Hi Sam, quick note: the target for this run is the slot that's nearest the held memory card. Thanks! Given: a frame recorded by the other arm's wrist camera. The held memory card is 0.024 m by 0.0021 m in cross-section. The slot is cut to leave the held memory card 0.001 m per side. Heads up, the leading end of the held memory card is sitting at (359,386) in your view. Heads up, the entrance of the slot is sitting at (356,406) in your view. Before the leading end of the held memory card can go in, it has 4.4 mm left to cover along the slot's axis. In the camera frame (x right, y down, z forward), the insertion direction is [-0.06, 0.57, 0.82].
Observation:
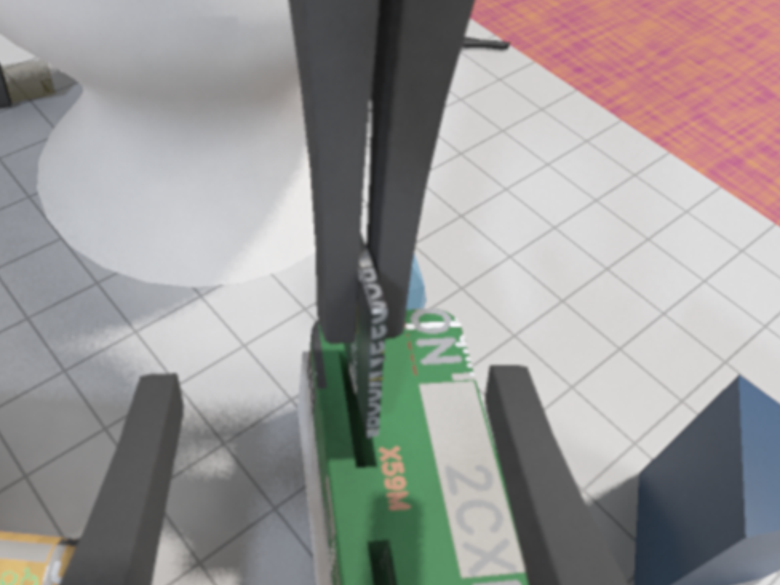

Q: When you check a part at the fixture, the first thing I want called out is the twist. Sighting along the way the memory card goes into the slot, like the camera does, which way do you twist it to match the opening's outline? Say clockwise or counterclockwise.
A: clockwise
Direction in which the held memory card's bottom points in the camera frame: [0.02, 0.69, 0.72]
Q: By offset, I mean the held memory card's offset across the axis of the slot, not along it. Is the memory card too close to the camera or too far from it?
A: Too far
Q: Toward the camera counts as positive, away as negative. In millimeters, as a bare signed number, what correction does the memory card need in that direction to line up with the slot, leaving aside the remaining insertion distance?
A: 1.8
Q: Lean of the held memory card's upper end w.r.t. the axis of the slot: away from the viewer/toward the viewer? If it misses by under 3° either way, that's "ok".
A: Away
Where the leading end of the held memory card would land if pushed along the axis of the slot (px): (357,398)
